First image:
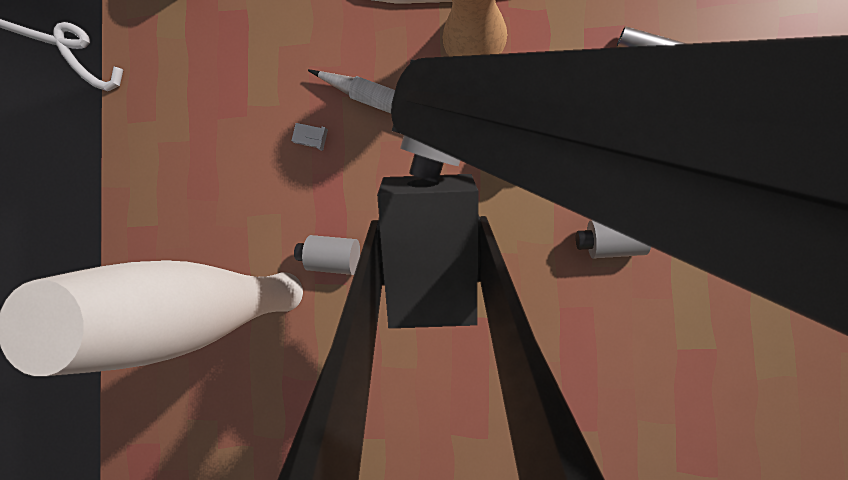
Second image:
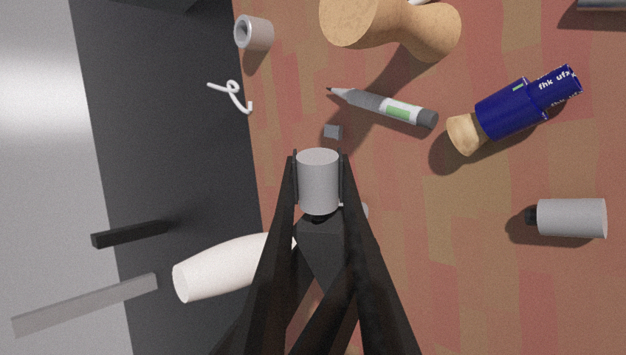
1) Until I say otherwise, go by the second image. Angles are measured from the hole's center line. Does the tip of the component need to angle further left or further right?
Further right
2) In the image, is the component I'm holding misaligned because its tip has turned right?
No
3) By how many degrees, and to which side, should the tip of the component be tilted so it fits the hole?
20° to the right
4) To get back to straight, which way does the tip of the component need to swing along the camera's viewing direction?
Toward the camera
